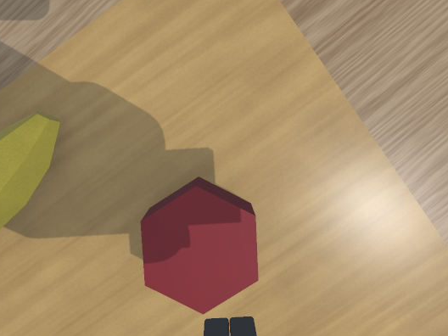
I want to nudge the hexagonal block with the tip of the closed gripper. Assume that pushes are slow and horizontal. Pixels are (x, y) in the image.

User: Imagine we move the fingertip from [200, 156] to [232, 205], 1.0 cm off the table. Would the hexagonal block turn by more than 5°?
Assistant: Yes

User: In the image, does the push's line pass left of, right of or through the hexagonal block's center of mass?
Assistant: Right of it

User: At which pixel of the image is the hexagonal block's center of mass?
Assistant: [200, 242]

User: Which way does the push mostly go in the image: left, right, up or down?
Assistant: down
